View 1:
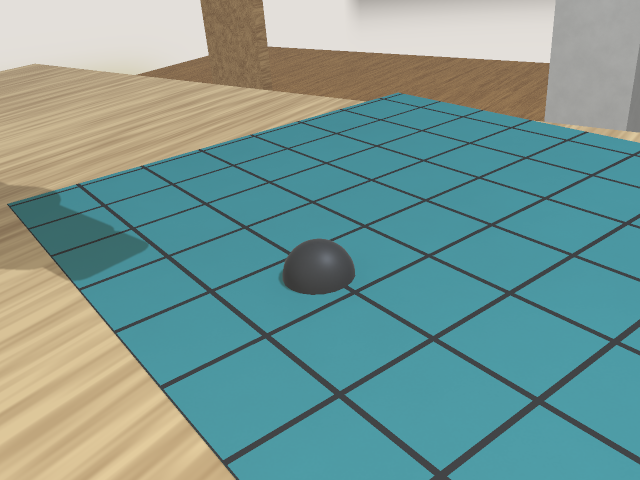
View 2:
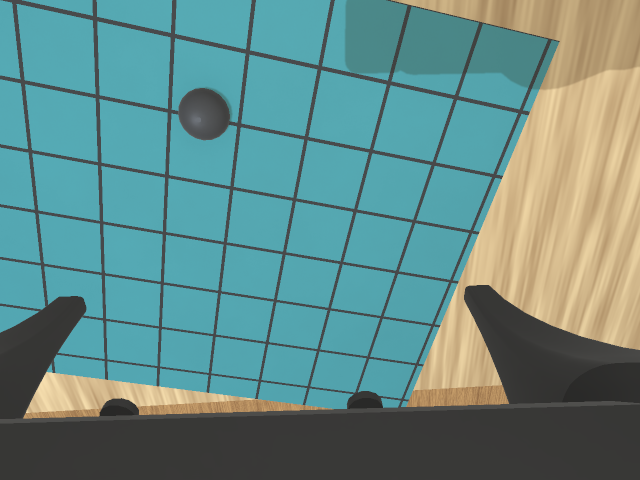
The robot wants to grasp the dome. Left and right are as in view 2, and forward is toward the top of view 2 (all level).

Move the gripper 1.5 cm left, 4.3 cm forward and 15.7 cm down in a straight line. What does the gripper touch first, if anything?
Nothing
